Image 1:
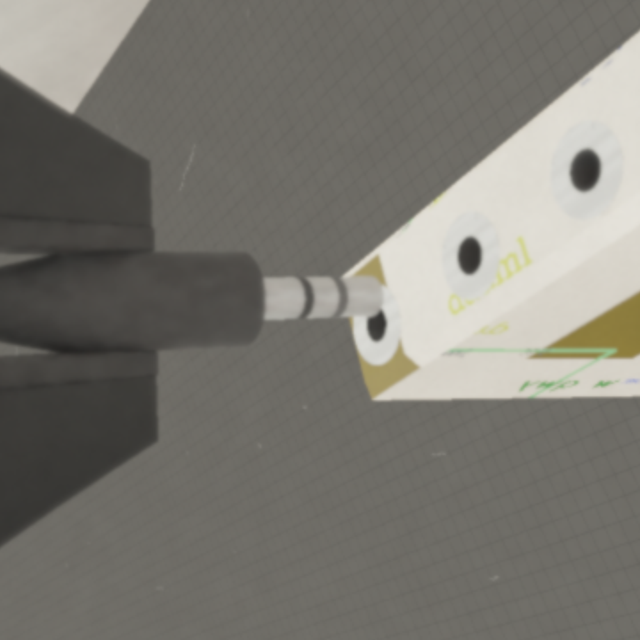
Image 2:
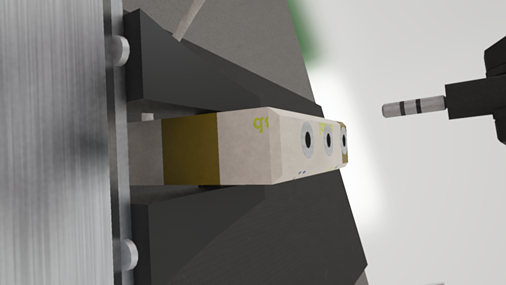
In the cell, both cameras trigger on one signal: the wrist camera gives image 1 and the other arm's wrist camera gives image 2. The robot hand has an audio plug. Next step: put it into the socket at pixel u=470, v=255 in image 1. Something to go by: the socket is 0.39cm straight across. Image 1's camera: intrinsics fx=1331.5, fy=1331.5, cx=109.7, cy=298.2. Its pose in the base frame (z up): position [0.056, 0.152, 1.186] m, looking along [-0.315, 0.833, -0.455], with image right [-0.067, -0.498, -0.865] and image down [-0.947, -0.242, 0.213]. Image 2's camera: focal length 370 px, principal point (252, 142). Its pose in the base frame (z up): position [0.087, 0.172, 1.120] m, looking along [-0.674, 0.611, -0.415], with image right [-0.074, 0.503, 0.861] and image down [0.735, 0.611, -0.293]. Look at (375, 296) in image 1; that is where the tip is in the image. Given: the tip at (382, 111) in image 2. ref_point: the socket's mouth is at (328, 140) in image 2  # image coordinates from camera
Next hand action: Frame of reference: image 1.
Swing the audio plug's back end 2° up in the image and 2° away from the camera, pivoting on its tip. Move the audio plug 4.0 mm up in the image and 5.8 mm away from the camera. Then slide it straight in.
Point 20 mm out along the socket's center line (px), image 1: (293, 248)
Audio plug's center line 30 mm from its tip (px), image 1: (66, 303)
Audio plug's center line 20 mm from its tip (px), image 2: (477, 97)
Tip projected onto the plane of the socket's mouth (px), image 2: (323, 116)
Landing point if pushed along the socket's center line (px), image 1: (508, 299)
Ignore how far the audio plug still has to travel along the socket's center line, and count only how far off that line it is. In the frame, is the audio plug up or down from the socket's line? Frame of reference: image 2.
It's up from the line in the frame.
